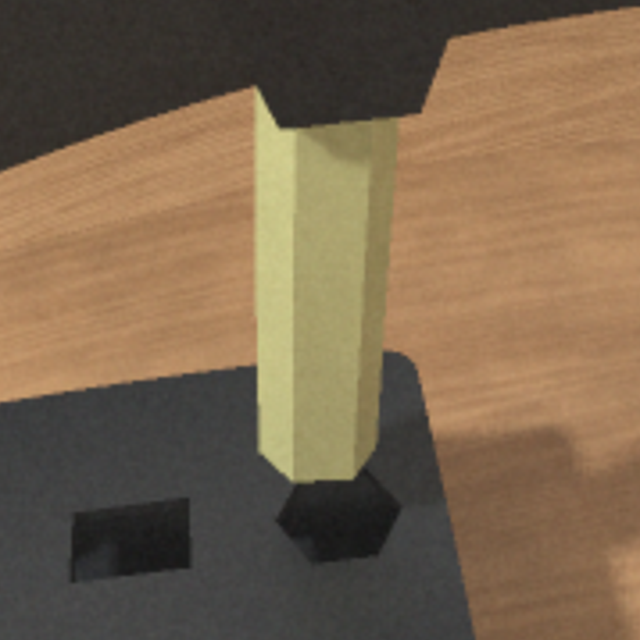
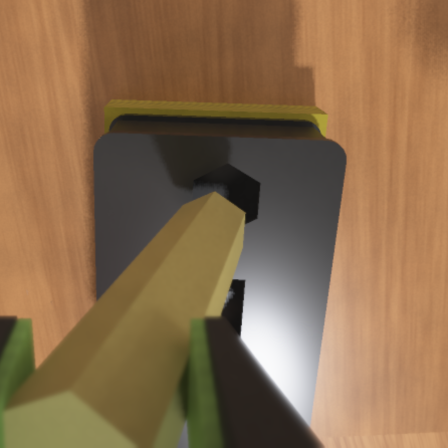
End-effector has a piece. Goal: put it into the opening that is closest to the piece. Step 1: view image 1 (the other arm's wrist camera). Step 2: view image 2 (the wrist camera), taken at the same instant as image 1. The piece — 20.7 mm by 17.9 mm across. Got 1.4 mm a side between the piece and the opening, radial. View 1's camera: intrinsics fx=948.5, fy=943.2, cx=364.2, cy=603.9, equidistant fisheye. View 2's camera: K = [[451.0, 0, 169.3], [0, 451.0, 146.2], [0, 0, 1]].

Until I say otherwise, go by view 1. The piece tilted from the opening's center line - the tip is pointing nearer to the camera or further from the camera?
nearer
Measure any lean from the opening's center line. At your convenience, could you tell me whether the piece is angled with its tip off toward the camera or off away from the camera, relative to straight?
Toward
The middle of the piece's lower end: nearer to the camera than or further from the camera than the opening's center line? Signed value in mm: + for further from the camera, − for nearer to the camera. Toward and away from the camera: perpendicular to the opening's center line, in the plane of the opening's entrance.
4.5
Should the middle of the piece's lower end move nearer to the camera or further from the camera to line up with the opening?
nearer
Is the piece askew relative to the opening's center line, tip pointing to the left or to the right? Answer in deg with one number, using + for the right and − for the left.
-5.4
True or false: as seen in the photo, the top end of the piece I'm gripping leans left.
False
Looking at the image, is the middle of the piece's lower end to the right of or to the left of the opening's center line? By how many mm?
2.8 mm left
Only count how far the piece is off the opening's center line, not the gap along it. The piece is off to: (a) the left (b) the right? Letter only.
a
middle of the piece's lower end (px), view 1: (318, 449)
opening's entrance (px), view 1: (339, 513)
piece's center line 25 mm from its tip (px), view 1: (321, 326)
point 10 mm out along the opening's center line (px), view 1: (336, 481)
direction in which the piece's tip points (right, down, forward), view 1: [-0.05, 0.69, 0.72]
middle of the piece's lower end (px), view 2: (212, 226)
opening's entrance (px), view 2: (225, 199)
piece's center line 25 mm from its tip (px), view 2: (192, 260)
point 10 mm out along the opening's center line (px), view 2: (228, 212)
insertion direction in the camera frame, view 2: [0.05, -0.27, 0.96]
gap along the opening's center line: 13.9 mm
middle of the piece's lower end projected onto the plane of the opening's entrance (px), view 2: (210, 206)
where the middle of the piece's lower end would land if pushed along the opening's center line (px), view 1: (322, 495)
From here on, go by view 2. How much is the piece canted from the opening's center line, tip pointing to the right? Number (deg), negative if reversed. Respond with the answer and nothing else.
12.1
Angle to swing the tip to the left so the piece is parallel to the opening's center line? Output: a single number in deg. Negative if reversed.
12.1
